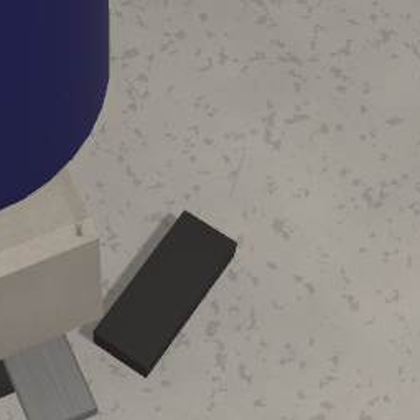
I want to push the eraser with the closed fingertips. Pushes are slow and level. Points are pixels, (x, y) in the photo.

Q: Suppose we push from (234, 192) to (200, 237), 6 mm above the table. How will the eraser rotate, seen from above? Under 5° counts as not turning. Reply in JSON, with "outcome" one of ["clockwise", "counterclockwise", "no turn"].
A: {"outcome": "no turn"}
